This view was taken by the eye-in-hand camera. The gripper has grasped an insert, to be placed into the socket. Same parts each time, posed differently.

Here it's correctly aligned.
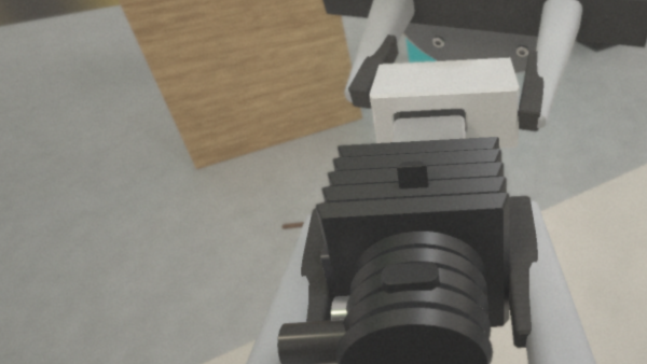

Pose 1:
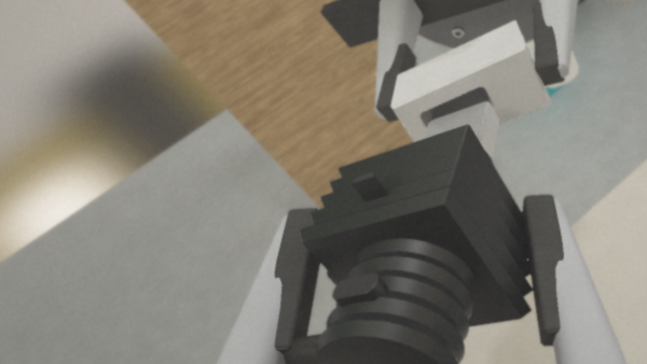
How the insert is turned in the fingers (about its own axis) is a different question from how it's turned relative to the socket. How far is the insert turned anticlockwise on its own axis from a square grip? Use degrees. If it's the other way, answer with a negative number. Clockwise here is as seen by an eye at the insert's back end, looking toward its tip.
+26

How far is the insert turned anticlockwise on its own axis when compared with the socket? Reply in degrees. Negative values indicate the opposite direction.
+2

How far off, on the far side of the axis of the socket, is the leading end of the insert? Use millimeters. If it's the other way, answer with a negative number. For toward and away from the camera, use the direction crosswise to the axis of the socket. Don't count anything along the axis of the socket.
+0.4

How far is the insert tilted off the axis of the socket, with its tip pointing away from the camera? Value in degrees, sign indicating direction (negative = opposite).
-4

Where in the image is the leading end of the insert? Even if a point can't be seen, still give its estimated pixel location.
(464, 120)

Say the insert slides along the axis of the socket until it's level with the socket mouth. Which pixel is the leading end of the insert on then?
(463, 113)

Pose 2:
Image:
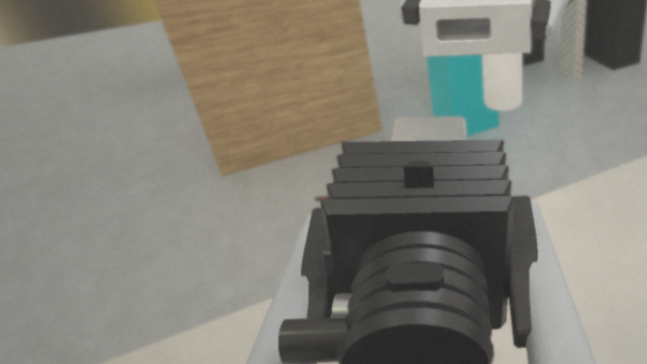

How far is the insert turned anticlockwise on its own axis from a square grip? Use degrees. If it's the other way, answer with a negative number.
-3

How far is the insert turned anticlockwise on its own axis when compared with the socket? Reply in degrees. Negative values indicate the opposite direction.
-3

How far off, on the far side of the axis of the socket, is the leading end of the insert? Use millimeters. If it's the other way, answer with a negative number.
+12.6

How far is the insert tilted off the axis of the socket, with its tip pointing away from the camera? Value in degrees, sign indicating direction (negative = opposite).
-3

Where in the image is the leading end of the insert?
(430, 127)

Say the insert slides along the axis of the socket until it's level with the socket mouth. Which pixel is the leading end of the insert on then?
(441, 60)

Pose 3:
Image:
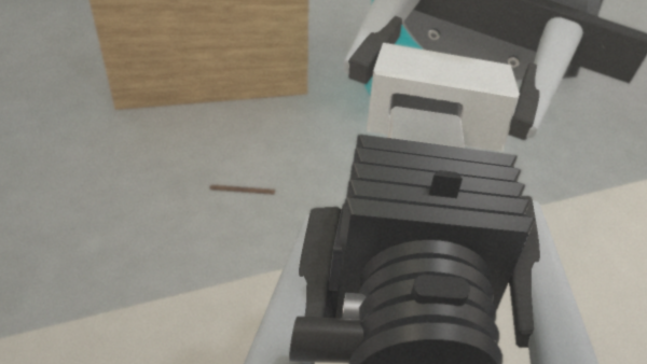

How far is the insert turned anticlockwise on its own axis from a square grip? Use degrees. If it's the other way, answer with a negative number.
-15

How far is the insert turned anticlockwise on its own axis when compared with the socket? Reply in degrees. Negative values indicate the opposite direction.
-1

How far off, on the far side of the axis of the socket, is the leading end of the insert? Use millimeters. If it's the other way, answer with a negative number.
+0.4

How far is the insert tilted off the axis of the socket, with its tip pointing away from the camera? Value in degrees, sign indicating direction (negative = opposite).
-4

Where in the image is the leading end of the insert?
(424, 121)

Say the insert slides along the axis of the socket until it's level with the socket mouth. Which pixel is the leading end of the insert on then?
(425, 112)

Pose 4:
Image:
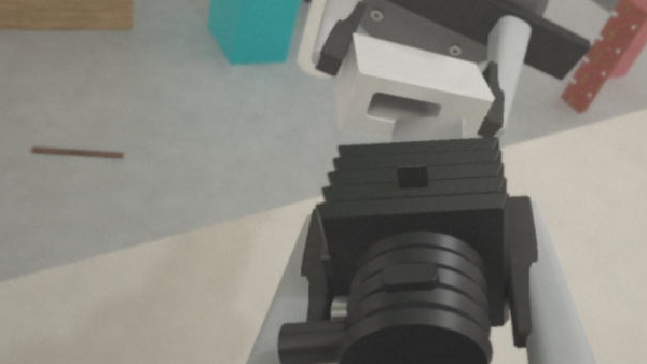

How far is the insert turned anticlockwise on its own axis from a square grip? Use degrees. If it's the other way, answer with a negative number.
0

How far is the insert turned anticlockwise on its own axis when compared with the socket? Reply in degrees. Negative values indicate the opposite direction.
+25

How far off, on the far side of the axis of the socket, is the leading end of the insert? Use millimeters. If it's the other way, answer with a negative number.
+3.7

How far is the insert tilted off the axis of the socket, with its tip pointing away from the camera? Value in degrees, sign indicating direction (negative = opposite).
+10

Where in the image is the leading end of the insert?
(429, 127)

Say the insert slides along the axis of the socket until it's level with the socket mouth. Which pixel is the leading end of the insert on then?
(425, 115)

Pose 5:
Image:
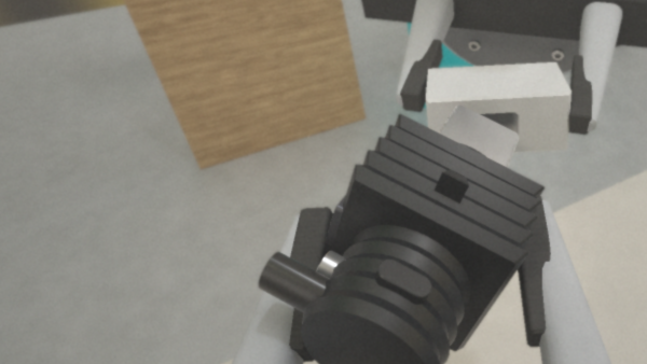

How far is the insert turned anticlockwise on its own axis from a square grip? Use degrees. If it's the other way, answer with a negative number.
-23

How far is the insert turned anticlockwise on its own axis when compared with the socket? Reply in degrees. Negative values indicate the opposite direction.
-23

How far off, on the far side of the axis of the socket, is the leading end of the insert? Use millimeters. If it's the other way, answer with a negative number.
-2.8

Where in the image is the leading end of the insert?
(484, 128)

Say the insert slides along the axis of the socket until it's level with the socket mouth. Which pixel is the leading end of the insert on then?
(483, 118)

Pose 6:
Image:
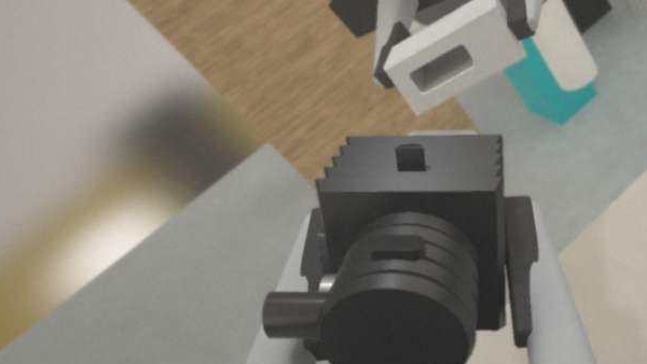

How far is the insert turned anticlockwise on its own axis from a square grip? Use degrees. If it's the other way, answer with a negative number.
0

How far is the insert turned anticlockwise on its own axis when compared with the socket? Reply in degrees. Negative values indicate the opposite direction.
-28

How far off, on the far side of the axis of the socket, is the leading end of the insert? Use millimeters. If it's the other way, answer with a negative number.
+11.9

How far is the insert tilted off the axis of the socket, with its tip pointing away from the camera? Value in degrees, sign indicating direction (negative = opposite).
+5

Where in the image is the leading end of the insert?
(443, 141)

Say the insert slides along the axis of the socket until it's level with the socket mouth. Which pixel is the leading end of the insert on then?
(446, 105)

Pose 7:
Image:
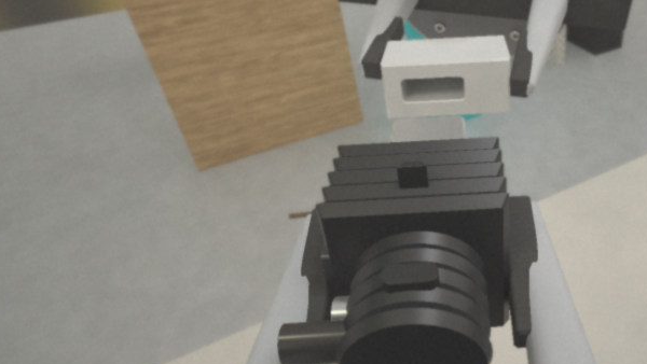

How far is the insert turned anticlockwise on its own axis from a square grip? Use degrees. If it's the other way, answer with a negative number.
0

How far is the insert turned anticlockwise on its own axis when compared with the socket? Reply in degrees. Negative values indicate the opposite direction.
0

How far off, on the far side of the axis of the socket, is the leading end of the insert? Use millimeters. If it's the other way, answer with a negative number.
0.0

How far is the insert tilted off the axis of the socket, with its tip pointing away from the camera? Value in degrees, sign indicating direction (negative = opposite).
-1

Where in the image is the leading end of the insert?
(429, 127)

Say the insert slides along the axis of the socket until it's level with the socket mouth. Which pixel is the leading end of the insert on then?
(432, 89)
